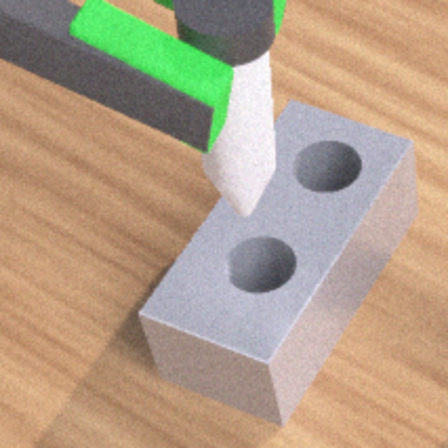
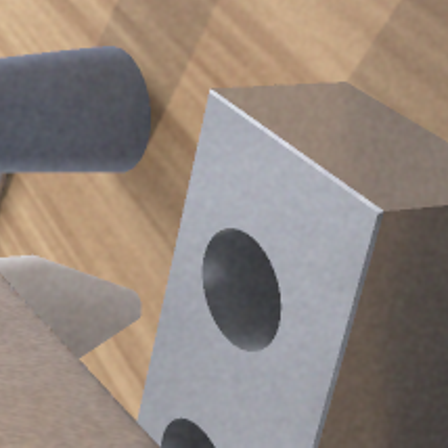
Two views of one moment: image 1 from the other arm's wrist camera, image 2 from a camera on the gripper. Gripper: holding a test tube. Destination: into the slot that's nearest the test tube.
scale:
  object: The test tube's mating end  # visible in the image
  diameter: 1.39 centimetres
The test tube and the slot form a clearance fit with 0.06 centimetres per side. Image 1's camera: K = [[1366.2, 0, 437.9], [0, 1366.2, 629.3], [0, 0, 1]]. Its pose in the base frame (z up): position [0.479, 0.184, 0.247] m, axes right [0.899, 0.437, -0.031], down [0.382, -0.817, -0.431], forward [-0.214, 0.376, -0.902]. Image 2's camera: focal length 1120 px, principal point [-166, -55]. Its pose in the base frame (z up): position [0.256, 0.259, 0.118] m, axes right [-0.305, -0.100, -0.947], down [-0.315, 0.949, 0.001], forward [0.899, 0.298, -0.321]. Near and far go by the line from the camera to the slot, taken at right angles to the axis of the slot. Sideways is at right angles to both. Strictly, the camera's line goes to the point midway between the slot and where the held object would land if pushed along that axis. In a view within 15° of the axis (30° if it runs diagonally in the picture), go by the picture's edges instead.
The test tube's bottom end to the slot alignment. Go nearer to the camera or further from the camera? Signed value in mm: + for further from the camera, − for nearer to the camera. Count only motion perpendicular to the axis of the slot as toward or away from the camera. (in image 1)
0

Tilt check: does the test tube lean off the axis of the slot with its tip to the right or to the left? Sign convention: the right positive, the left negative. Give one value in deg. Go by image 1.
-5.0
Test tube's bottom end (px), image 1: [244, 209]
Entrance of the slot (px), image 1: [260, 264]
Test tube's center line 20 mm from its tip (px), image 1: [236, 132]
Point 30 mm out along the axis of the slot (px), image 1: [237, 158]
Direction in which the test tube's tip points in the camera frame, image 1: [-0.06, 0.44, 0.90]
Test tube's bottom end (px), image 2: [134, 304]
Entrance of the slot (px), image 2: [239, 289]
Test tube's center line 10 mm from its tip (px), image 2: [59, 312]
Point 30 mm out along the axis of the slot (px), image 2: [30, 314]
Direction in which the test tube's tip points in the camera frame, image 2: [0.97, -0.02, 0.24]
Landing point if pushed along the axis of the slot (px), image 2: [244, 291]
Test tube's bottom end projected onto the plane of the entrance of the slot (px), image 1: [256, 264]

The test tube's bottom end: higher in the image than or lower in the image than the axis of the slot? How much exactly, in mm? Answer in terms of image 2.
0 mm

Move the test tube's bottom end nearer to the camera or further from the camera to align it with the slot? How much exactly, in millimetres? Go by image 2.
1 mm further
